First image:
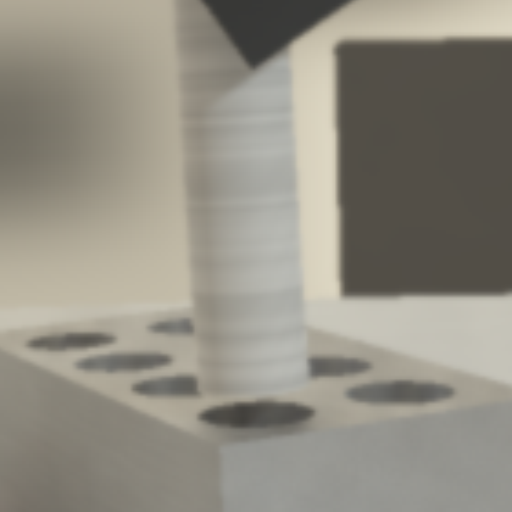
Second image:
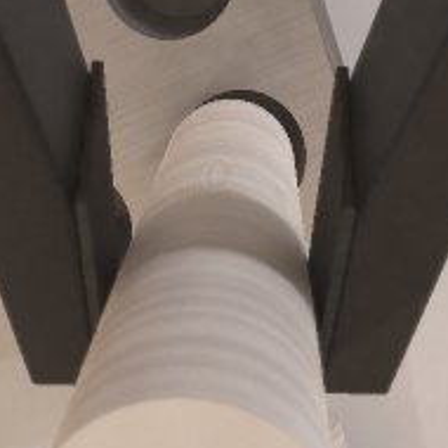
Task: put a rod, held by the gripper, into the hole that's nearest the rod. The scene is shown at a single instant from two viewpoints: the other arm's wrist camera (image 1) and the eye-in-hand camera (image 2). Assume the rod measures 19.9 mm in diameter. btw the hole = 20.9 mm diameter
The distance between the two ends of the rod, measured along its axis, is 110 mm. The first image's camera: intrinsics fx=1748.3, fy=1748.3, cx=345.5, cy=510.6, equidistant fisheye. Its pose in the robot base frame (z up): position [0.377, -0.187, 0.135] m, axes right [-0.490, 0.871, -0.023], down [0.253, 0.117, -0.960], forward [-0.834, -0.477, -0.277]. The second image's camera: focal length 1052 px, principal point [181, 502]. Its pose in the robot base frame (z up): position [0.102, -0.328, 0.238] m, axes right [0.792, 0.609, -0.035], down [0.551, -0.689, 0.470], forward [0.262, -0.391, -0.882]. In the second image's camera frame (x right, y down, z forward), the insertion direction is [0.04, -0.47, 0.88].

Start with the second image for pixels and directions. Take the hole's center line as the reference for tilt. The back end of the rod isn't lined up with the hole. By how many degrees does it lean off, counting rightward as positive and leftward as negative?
-2°
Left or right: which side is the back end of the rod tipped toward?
Left
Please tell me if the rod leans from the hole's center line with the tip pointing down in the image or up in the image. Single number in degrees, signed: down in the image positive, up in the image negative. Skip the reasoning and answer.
-1
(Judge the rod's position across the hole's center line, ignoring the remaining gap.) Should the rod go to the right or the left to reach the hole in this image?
The right
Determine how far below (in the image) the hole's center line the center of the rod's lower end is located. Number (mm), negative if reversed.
0.3
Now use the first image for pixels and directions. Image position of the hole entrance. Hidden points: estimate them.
[256, 413]
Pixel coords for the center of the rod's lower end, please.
[253, 386]
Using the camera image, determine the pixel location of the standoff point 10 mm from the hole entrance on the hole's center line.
[254, 358]
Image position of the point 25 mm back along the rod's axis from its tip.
[244, 246]
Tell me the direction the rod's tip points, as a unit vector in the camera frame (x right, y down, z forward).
[0.05, 0.97, 0.25]
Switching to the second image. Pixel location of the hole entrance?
[240, 160]
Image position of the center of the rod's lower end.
[229, 168]
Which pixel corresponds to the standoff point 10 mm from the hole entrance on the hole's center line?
[241, 172]
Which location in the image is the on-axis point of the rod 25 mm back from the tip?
[224, 208]
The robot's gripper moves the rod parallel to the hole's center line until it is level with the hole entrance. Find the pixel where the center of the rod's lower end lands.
[229, 162]
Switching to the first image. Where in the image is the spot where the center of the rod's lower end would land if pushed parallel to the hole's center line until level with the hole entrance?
[254, 411]
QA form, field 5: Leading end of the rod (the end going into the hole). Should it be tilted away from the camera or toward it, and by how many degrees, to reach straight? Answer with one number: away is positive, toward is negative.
2°
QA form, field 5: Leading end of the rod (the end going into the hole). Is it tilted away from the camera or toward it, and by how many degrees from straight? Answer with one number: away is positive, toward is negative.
-2°
